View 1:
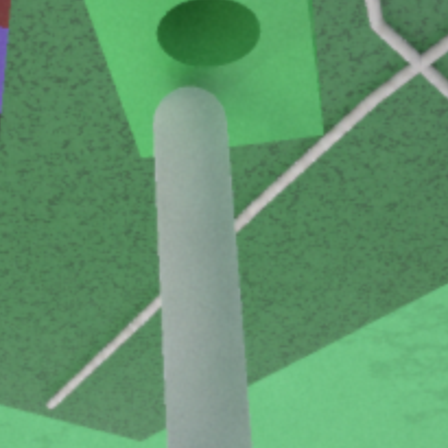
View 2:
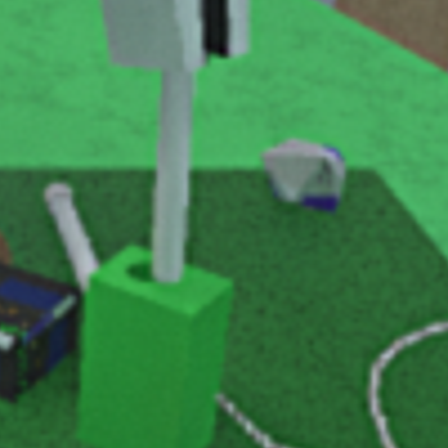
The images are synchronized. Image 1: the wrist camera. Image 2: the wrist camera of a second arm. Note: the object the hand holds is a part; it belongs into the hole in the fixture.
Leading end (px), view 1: (188, 96)
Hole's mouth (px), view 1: (208, 33)
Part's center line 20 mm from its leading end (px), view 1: (197, 246)
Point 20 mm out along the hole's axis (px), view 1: (215, 195)
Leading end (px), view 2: (166, 282)
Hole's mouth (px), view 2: (146, 272)
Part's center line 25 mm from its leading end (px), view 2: (171, 192)
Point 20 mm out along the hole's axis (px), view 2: (152, 204)
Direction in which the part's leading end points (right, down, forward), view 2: [-0.03, 0.90, 0.44]
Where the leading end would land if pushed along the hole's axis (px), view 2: (165, 287)
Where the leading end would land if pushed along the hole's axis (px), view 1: (187, 85)

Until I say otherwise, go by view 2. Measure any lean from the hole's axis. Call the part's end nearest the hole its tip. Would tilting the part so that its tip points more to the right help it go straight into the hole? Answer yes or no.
no

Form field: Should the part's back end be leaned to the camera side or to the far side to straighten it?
The back end should be leaned 3.1° to the camera side.

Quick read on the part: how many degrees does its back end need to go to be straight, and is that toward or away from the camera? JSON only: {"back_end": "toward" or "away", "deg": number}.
{"back_end": "toward", "deg": 3.1}

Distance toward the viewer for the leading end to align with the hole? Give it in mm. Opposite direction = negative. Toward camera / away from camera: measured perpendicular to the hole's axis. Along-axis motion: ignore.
-7.0

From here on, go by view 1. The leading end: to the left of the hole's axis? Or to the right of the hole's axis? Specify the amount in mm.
2.4 mm left

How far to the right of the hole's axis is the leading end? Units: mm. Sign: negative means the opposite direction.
-2.4
